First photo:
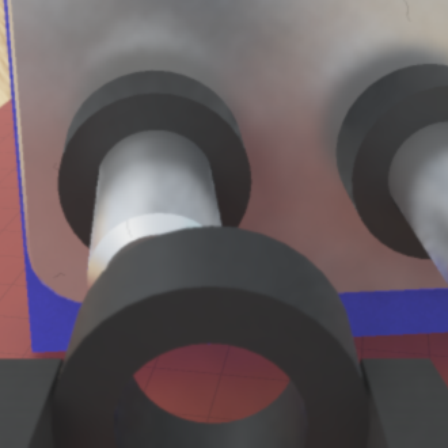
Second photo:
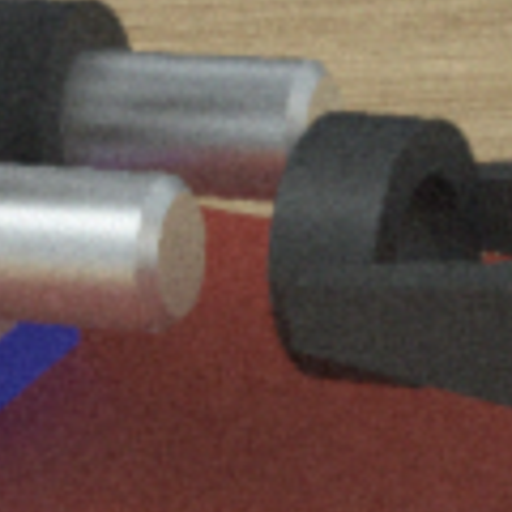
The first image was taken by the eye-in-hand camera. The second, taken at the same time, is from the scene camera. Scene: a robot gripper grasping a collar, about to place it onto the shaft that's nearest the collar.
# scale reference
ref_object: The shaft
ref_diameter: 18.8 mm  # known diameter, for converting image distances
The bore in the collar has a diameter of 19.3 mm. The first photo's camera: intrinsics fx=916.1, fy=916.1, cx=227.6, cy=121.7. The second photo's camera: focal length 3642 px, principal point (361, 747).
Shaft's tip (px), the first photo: (159, 285)
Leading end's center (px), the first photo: (212, 351)
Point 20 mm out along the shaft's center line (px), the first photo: (162, 375)
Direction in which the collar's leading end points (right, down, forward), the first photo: [0.00, -0.32, 0.95]
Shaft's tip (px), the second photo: (181, 254)
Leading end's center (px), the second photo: (326, 245)
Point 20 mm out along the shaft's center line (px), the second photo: (339, 265)
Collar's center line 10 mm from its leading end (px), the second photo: (402, 252)
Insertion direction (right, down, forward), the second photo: [-0.94, -0.11, 0.33]
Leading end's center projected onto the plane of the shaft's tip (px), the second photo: (200, 236)
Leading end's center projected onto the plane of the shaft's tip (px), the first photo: (203, 281)

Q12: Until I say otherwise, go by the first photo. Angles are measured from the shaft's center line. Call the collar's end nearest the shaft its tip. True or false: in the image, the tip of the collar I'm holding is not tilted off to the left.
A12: True

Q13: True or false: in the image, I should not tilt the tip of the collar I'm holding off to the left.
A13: False

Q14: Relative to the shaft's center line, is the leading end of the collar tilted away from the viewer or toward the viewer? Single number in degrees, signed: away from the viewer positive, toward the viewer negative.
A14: 1

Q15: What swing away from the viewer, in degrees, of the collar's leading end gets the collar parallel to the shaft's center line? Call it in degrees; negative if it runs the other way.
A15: -1

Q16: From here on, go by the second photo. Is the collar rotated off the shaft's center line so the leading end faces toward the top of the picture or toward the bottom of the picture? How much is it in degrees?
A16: Up, 2 degrees
